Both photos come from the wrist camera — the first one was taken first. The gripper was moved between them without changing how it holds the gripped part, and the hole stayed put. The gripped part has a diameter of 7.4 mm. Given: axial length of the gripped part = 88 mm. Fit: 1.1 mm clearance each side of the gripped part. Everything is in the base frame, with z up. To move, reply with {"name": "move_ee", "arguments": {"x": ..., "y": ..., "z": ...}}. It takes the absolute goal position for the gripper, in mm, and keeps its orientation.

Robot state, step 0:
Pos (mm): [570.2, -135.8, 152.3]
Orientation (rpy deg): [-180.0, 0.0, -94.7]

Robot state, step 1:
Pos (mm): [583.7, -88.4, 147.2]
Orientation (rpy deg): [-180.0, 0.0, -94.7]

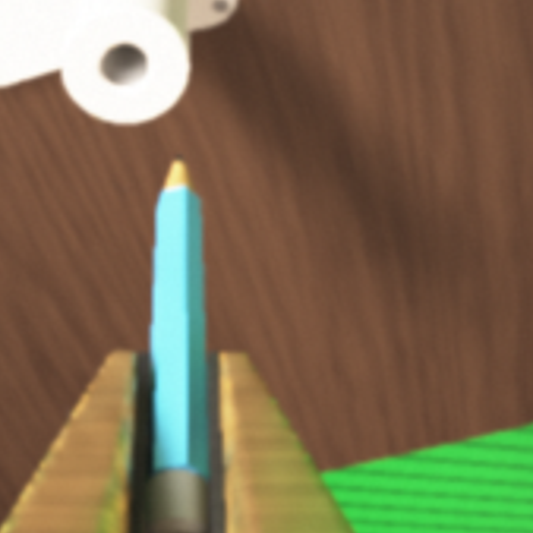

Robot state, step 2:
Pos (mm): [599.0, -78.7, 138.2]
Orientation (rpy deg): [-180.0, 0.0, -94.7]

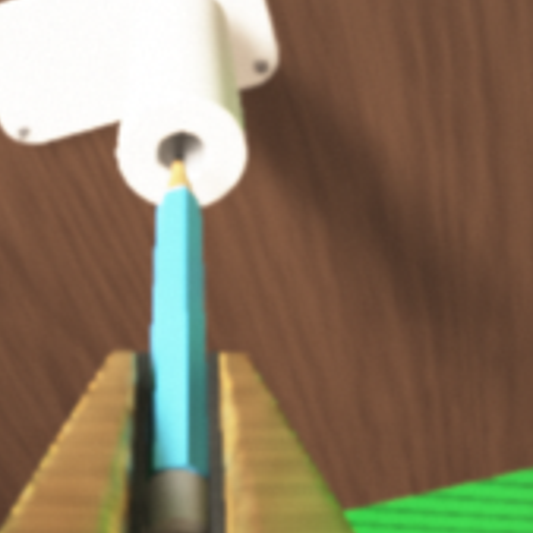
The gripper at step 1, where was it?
[583.7, -88.4, 147.2]
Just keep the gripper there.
{"name": "move_ee", "arguments": {"x": 599.0, "y": -78.7, "z": 138.2}}
